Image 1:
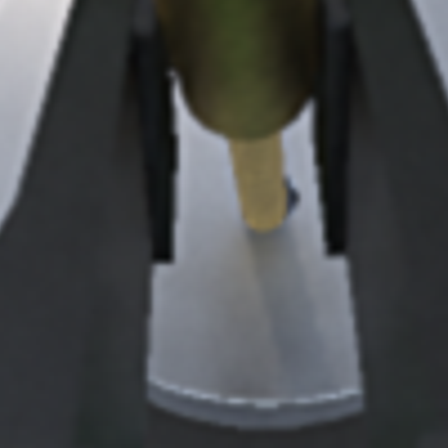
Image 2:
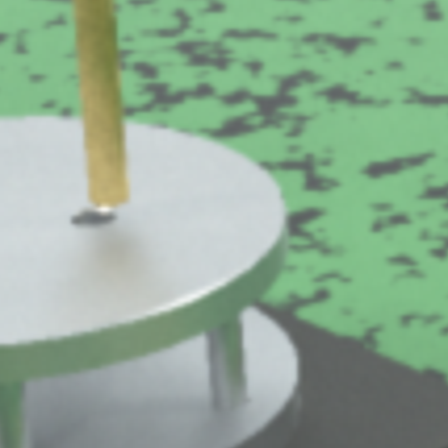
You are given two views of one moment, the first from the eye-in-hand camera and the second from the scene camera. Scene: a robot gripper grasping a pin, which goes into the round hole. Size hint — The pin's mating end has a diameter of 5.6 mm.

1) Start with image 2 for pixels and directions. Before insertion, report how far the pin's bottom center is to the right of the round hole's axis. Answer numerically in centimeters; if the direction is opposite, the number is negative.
0.25
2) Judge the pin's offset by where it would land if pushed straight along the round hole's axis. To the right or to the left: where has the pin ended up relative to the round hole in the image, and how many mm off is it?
To the right, 2.5 mm
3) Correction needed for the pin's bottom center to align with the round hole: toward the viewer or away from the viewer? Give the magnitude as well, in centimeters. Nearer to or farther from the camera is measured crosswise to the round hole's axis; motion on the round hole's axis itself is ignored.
away, 0.11 cm
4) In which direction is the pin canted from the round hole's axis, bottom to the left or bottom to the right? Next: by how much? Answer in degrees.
left, 1 deg
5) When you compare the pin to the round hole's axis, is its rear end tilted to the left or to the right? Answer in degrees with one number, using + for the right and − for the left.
1
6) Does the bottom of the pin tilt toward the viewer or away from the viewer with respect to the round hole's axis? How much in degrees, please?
away, 2 deg
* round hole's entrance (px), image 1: (272, 196)
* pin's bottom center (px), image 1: (263, 209)
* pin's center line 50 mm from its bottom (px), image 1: (242, 46)
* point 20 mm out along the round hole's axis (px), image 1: (273, 143)
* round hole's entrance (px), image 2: (92, 216)
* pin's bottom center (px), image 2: (109, 200)
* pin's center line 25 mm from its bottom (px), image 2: (96, 34)
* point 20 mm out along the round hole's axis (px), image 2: (80, 83)
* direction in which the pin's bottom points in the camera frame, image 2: [-0.03, 0.89, 0.45]
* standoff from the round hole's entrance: 0.28 cm
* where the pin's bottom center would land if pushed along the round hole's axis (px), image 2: (111, 218)
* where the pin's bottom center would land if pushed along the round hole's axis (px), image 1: (263, 215)
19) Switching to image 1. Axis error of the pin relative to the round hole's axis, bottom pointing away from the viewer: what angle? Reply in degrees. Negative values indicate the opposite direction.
1
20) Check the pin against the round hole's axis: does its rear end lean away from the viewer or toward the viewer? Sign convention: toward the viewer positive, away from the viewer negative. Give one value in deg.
1
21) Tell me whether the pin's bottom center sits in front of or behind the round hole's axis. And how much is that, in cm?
in front, 0.25 cm
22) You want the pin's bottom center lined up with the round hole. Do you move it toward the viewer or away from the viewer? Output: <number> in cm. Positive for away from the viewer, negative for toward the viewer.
0.25
